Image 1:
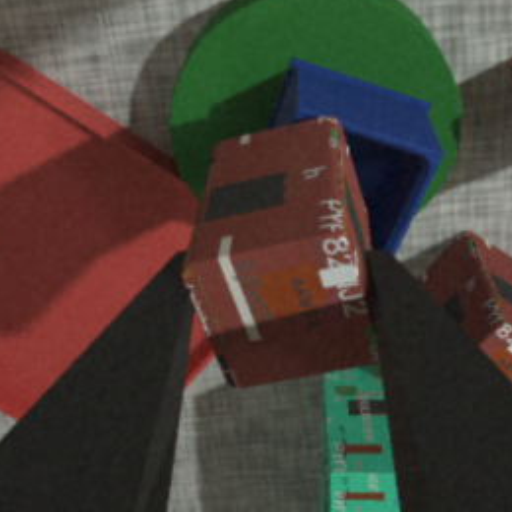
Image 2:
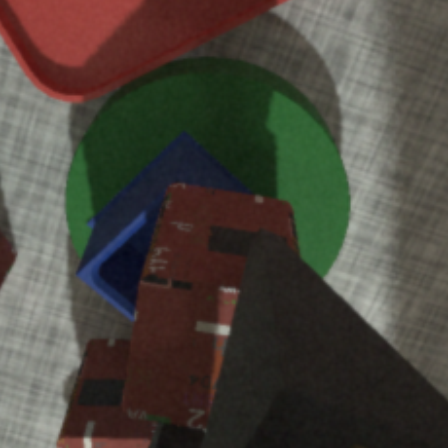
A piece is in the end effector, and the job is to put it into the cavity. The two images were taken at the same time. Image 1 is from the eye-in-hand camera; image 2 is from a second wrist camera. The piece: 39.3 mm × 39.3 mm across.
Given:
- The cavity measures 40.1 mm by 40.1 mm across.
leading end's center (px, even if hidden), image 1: (291, 182)
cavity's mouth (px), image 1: (343, 195)
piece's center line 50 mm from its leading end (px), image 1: (284, 300)
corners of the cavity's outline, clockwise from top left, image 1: (305, 122), (427, 161), (379, 264), (262, 228)
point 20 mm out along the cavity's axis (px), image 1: (348, 233)
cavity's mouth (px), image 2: (179, 274)
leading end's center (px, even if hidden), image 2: (221, 249)
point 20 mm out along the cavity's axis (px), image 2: (175, 312)
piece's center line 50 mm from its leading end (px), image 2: (214, 346)
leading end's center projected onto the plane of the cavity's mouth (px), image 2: (221, 242)
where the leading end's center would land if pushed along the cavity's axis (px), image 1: (291, 175)
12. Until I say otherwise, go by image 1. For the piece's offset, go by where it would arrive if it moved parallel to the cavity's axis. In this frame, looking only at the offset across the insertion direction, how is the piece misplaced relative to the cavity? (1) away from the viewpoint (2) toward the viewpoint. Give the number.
2
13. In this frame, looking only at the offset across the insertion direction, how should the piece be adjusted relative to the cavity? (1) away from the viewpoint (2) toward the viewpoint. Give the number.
1
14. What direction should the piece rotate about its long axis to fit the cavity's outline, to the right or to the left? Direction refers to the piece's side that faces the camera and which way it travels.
right
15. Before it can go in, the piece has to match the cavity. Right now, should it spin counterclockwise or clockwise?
clockwise
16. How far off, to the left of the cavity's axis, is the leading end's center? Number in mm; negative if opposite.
15.8
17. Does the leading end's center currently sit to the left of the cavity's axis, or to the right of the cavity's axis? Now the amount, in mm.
left, 15.8 mm
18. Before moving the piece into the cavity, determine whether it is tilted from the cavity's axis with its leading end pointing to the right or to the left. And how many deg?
right, 2 degrees
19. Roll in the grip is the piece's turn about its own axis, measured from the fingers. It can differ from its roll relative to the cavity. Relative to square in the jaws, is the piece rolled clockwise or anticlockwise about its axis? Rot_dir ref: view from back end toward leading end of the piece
anticlockwise
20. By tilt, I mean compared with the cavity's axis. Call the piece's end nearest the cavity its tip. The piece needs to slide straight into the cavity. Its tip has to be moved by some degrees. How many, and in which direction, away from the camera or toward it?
2 degrees, away from the camera.
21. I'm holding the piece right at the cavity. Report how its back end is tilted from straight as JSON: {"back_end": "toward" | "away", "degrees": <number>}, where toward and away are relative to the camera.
{"back_end": "away", "degrees": 2}
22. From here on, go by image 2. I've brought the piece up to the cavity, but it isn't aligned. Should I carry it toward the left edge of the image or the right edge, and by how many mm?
The left edge, 12.4 mm
